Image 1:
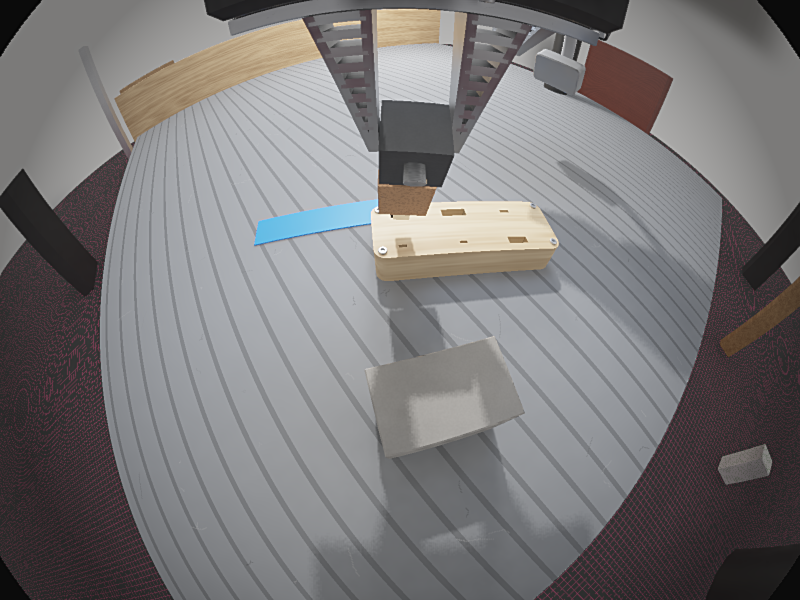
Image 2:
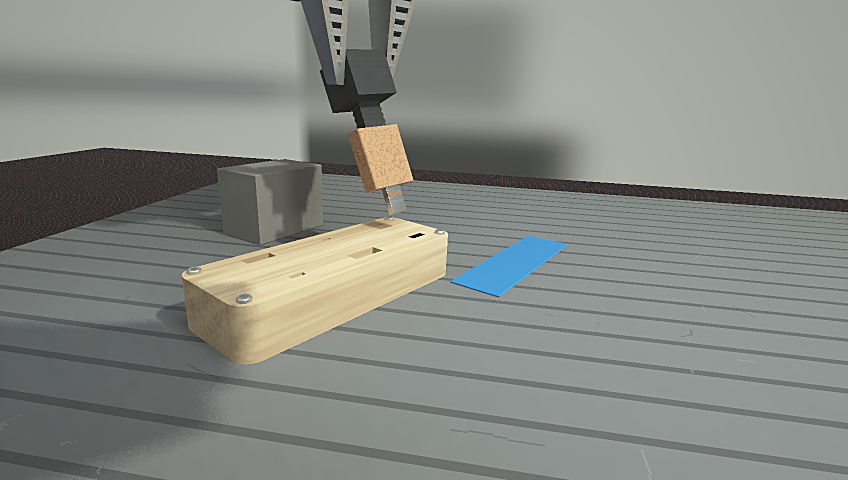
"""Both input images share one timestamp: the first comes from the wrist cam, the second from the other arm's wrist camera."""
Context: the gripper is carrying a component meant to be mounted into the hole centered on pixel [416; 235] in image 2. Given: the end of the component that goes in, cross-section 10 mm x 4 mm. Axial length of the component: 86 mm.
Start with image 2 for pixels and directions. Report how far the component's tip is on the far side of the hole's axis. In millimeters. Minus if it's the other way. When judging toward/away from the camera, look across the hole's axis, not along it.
8.3
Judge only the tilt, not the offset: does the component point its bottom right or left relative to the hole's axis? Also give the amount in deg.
Right, 19°
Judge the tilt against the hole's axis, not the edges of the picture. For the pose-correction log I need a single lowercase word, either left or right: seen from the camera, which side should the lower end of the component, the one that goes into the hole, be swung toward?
left
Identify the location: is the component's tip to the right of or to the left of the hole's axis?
Left
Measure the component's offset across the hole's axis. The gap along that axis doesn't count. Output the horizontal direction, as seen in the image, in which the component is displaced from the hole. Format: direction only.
left
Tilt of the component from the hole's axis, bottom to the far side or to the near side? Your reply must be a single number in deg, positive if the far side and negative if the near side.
-16
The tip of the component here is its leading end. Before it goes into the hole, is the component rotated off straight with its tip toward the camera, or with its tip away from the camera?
It's rotated with its tip toward the camera.
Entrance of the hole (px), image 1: (397, 215)
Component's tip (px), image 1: (400, 217)
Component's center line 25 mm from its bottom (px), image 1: (403, 198)
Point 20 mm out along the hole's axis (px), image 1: (397, 192)
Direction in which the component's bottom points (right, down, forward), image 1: [-0.06, 0.11, 0.99]
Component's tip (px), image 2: (398, 212)
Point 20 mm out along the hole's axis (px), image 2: (418, 199)
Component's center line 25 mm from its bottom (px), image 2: (384, 169)
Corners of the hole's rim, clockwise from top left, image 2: (407, 236), (419, 232), (425, 234), (413, 238)
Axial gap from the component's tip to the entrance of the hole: 10.3 mm
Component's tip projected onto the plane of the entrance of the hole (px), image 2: (397, 230)
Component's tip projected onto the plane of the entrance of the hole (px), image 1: (400, 228)
